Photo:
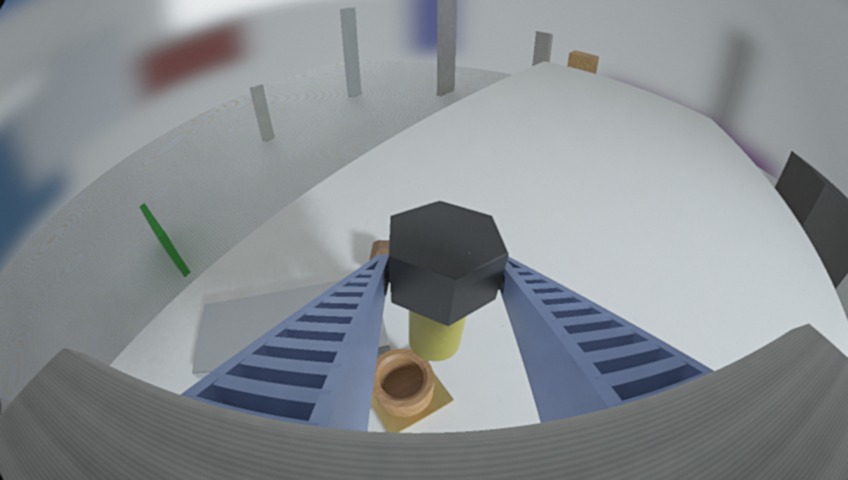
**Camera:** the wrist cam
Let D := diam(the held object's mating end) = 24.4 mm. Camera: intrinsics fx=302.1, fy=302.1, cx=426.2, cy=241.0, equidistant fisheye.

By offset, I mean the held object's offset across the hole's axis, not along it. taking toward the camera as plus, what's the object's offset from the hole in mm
-5 mm

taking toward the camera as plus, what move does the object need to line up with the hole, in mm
+5 mm

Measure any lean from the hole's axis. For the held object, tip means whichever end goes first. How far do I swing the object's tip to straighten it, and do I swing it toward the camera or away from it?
4.6°, away from the camera

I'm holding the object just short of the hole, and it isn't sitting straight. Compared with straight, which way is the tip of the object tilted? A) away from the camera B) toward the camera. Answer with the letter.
B

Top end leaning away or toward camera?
away

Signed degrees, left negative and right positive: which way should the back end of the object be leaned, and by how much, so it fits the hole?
-3.1°

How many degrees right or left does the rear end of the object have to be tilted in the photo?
3.1° left.

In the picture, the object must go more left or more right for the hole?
More left

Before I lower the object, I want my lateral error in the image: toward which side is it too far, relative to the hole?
The right.
